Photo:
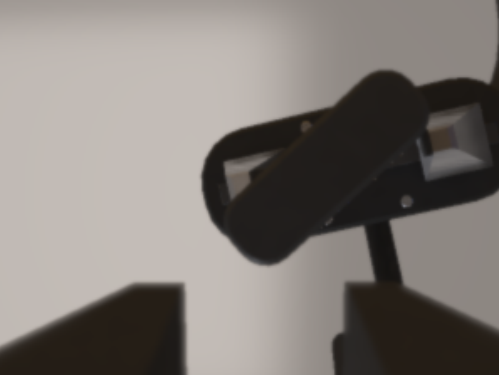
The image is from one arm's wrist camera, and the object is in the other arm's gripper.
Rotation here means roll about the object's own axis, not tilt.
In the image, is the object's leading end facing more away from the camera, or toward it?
Toward

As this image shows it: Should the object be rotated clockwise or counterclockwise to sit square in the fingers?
Clockwise

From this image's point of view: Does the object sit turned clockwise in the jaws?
No
